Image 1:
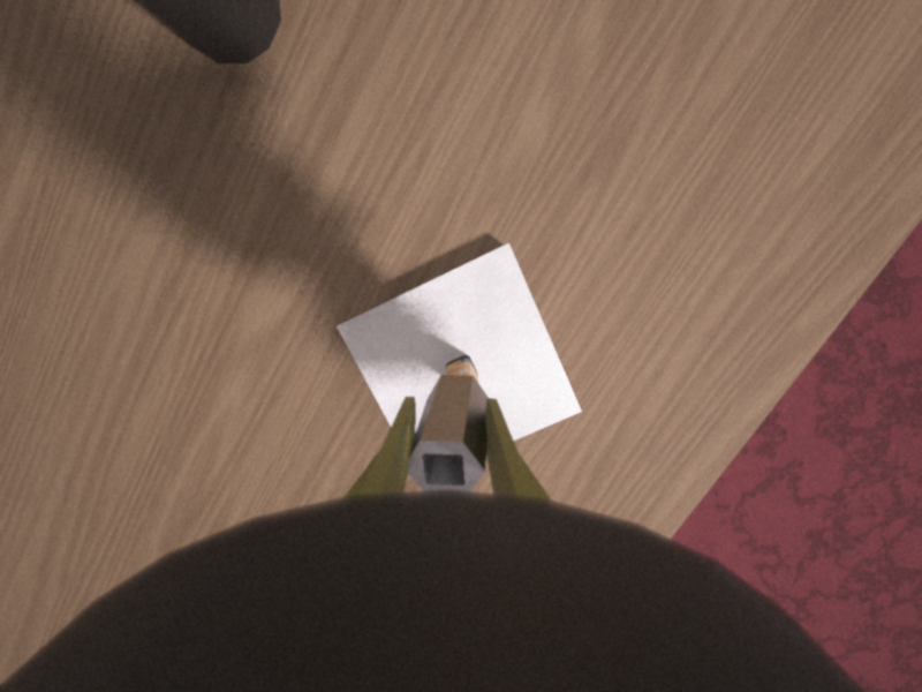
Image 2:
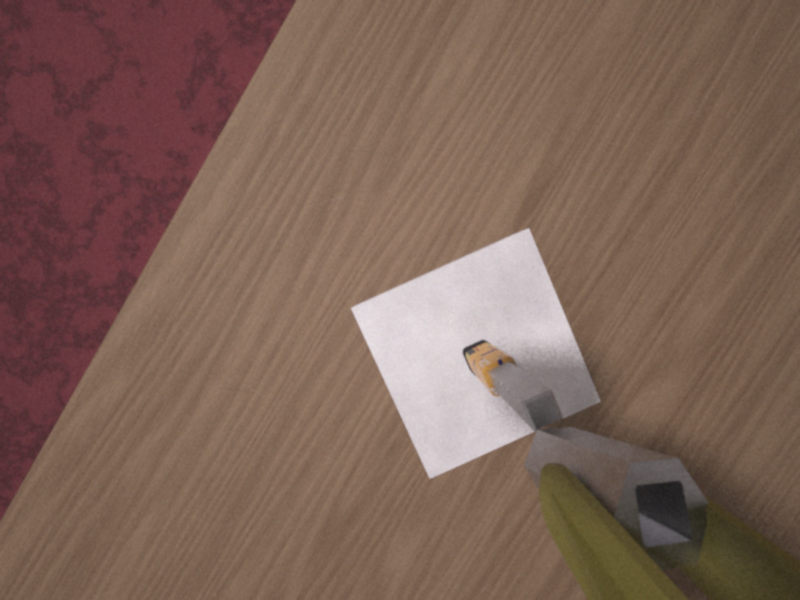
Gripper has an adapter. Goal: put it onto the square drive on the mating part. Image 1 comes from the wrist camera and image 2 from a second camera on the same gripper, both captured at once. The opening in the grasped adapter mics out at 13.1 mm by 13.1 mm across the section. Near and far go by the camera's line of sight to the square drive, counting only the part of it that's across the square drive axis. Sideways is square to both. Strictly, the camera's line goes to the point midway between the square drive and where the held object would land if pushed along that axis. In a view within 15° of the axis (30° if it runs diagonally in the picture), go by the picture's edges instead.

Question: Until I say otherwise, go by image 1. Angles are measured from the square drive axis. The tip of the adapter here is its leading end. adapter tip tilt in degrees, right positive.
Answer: 6
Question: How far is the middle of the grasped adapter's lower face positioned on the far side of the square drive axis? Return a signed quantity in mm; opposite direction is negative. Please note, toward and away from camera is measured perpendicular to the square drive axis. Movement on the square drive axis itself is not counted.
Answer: -15
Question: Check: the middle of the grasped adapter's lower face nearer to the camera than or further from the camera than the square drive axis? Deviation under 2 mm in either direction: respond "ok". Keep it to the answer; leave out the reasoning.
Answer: nearer
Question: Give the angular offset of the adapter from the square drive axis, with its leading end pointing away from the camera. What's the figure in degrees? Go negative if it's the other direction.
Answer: -14
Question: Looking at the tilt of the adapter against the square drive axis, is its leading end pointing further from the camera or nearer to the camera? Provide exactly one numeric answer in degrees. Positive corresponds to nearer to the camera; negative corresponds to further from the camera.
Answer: 14
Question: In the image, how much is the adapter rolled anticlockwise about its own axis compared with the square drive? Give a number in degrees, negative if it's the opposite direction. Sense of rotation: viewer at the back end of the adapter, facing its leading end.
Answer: -23
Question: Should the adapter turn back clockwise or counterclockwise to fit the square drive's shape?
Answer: counterclockwise
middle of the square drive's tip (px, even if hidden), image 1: [462, 424]
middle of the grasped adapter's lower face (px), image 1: [458, 398]
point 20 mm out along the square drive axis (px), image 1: [462, 444]
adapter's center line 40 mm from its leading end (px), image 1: [444, 468]
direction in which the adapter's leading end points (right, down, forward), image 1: [0.11, -0.44, 0.89]
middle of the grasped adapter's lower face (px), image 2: [557, 462]
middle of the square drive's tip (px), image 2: [543, 411]
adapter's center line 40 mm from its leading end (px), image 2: [660, 511]
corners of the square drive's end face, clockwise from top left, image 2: [525, 404], [551, 392], [561, 418], [536, 429]
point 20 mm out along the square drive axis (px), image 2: [572, 436]
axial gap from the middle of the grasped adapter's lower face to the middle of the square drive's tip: 9 mm
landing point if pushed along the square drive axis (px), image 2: [546, 449]
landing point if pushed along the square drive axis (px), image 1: [458, 392]
